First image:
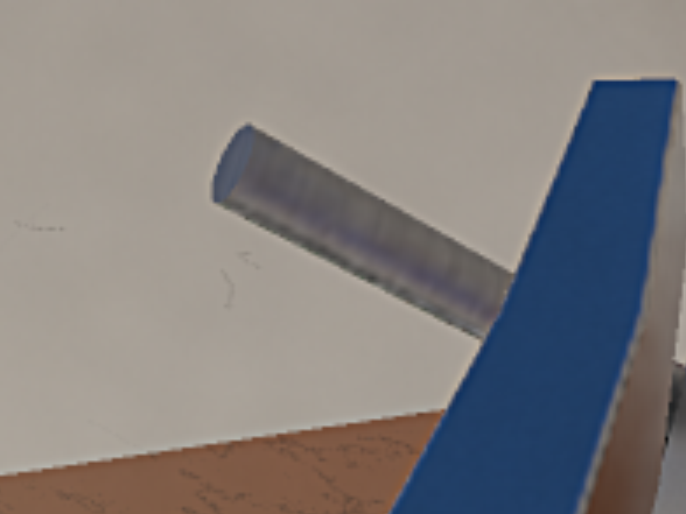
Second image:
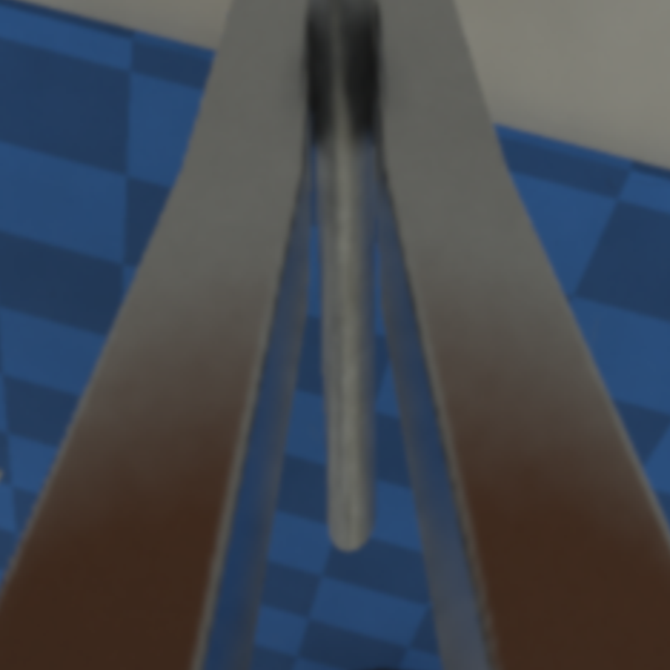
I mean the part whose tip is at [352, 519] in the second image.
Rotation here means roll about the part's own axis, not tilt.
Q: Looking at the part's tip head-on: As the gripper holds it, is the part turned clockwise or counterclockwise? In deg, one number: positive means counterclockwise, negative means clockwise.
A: 13
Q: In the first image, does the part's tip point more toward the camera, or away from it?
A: Toward
